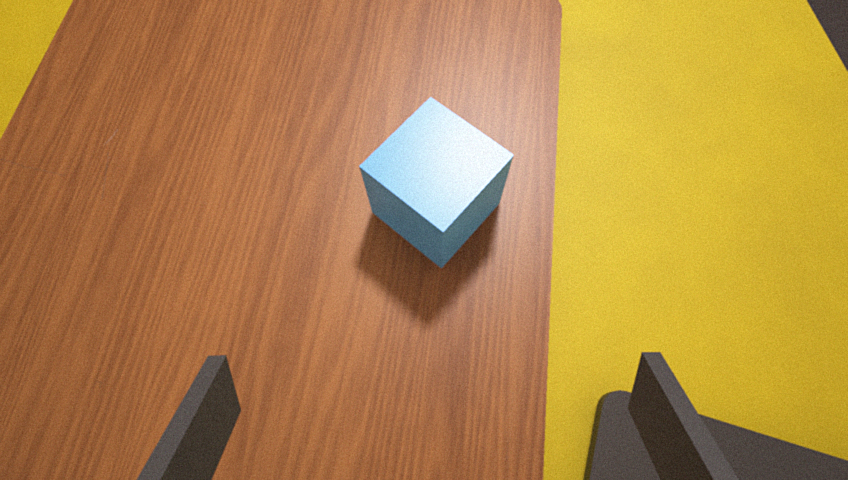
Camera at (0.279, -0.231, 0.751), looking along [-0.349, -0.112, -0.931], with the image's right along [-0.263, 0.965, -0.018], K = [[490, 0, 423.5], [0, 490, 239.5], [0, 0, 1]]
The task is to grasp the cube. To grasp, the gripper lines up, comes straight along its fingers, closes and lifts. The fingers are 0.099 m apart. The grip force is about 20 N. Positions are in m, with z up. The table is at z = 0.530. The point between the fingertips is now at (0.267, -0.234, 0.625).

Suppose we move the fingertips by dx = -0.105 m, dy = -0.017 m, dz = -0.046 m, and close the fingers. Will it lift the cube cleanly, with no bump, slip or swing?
No

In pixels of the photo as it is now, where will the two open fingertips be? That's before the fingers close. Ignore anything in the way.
(340, 127) and (579, 124)

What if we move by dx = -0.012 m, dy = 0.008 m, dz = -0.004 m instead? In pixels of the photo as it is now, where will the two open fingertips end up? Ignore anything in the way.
(286, 348) and (664, 345)

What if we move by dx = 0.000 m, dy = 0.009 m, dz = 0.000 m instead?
(268, 392) and (670, 389)

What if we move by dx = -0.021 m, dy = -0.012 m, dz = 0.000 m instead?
(224, 292) and (597, 289)

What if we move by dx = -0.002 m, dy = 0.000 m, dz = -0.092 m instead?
(318, 398) and (551, 396)
